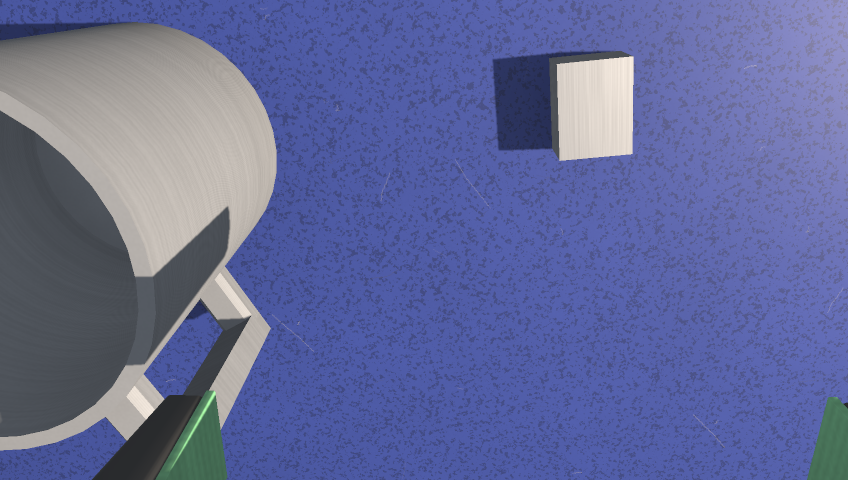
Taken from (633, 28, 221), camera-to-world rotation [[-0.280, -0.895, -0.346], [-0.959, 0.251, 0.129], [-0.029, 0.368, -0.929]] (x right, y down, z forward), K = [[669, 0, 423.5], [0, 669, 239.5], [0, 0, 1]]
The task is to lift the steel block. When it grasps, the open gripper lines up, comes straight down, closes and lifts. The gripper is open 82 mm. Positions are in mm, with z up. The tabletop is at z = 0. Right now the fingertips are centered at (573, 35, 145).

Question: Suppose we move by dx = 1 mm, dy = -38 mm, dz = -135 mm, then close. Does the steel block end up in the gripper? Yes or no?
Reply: Yes
